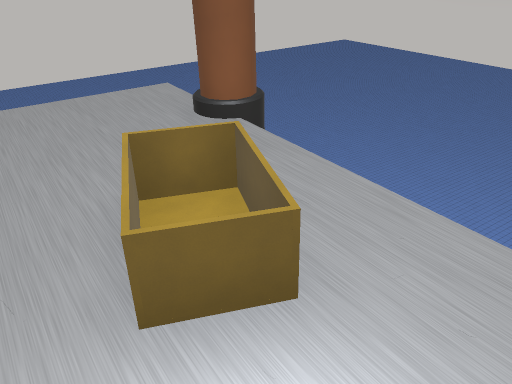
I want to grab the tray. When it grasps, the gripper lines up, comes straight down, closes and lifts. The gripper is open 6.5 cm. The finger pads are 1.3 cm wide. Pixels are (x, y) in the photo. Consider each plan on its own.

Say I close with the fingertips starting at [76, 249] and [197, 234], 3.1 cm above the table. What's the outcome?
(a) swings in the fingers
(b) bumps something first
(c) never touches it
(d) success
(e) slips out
d

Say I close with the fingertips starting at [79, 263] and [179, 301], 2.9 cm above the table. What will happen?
It slips out as the fingers close.

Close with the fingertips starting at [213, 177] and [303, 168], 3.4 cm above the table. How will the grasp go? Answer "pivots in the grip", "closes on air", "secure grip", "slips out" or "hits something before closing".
secure grip

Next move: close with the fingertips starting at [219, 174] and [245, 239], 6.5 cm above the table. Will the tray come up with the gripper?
No.

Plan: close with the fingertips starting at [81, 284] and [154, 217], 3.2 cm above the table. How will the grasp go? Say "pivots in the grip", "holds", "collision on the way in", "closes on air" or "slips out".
holds

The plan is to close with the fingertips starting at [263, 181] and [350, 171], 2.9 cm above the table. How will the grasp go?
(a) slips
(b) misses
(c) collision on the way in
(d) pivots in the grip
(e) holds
c

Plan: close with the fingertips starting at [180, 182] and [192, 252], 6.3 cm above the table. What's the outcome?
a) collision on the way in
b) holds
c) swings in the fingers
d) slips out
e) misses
e

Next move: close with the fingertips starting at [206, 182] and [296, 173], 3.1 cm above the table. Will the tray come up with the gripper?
Yes.

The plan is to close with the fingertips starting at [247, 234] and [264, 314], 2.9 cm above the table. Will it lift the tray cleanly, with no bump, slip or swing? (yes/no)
yes

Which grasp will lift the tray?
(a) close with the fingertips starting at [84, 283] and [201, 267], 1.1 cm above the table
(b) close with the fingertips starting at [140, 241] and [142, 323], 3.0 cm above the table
(a)
